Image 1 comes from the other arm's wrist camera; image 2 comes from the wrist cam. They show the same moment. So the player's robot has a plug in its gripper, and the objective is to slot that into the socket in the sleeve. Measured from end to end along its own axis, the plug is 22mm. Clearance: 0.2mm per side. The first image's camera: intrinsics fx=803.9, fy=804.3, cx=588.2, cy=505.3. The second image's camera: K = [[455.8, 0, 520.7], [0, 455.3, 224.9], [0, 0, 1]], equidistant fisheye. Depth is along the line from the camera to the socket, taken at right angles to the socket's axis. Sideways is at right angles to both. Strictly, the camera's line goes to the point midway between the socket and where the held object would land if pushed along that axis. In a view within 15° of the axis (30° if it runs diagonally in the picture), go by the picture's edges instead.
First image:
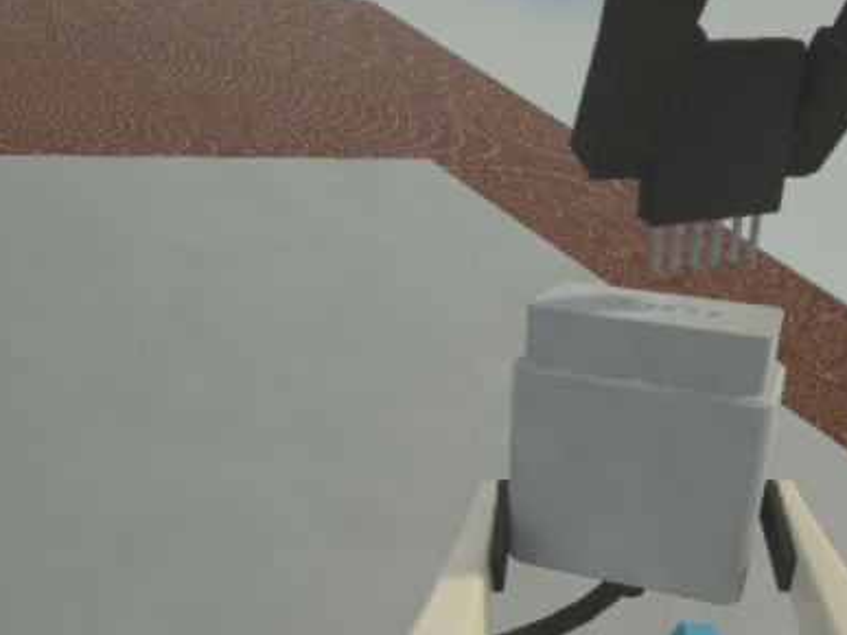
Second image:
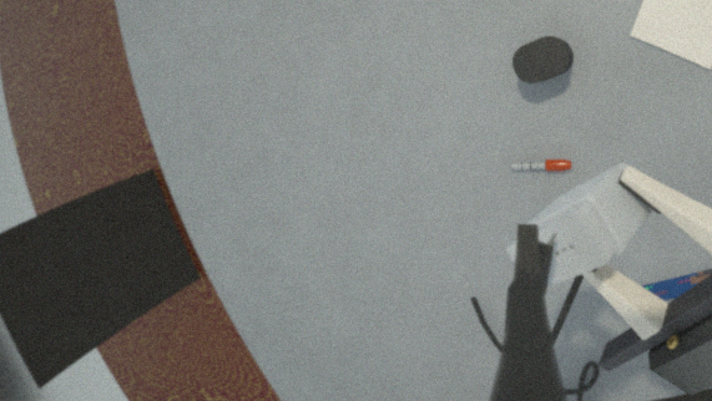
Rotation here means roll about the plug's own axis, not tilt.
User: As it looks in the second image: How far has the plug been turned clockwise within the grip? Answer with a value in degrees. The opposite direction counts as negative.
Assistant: 8

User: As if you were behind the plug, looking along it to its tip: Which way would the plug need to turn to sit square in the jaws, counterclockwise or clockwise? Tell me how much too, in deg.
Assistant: 8° counterclockwise

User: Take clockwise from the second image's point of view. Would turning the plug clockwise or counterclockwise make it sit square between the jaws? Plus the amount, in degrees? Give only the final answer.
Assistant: 8° counterclockwise
